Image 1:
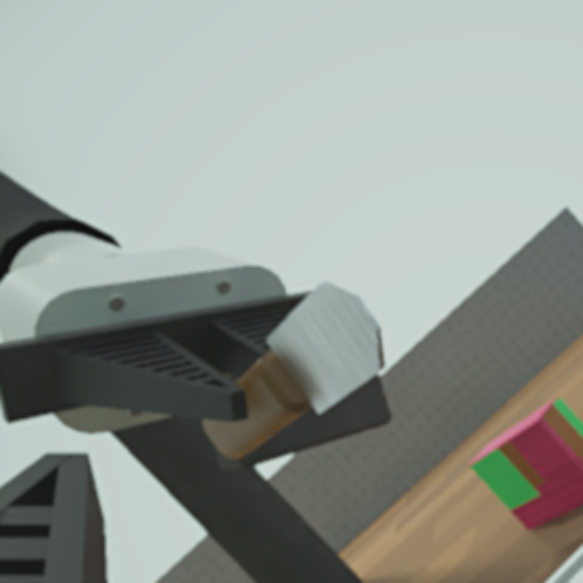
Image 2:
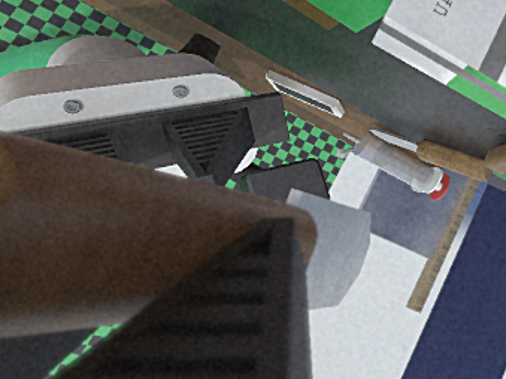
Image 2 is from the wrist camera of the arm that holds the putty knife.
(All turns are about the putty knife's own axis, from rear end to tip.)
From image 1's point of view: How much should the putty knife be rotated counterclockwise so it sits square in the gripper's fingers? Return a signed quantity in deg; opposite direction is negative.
-16

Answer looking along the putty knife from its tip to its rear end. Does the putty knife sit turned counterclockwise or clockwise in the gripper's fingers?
counterclockwise

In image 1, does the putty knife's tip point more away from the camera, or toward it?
toward
